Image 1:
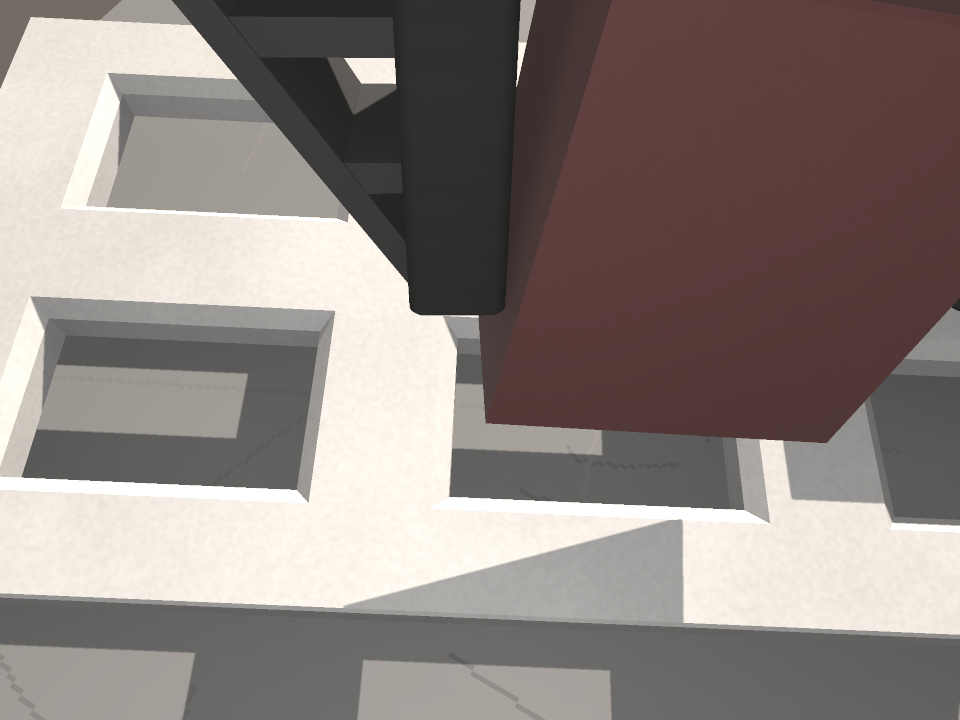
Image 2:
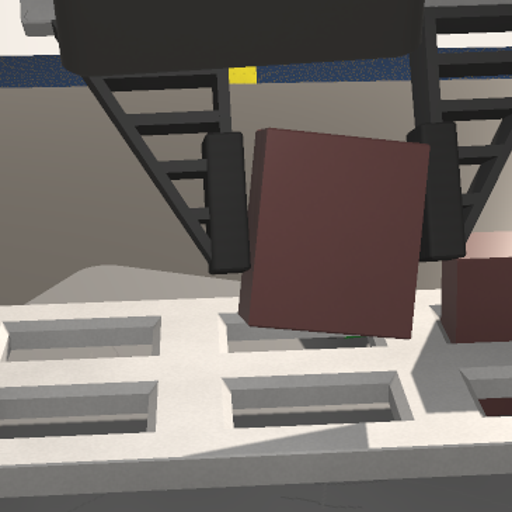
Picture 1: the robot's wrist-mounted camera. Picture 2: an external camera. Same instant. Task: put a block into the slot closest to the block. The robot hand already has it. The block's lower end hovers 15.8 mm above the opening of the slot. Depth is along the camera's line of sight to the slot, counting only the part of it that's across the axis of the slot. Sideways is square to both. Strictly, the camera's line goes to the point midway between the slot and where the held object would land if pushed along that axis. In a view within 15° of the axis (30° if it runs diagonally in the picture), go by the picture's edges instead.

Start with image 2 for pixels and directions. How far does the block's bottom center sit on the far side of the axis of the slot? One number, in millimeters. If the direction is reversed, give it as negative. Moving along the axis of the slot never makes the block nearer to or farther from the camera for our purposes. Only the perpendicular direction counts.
0.3
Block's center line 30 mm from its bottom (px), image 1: (779, 83)
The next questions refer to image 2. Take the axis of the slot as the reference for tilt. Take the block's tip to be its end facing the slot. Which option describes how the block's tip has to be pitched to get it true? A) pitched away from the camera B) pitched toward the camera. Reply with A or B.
A
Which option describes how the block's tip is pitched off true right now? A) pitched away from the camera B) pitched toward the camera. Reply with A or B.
B
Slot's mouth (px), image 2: (314, 398)
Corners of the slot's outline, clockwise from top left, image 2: (230, 381), (388, 374), (403, 416), (233, 424)
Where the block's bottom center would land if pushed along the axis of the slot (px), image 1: (611, 413)
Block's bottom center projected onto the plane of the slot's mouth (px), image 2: (322, 397)
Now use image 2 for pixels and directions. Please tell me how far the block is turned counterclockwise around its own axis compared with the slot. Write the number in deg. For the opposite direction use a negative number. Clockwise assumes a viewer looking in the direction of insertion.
4
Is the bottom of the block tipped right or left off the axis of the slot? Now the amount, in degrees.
Left, 6°
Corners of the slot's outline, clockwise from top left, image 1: (457, 330), (730, 343), (750, 505), (448, 492)
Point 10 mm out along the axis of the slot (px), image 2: (313, 354)
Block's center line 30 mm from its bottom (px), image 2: (336, 183)
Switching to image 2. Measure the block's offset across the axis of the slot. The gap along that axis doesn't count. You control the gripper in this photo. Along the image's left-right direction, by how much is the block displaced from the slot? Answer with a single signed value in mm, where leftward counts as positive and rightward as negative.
-1.7 mm
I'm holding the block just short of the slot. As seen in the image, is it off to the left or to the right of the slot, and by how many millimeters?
To the right, 1.7 mm
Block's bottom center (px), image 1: (641, 356)
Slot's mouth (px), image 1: (597, 413)
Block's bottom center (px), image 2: (322, 327)
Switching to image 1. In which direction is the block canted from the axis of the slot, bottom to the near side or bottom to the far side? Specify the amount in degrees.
Near side, 17°
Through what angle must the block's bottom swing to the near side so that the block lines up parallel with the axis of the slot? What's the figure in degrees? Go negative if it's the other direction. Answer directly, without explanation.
-17
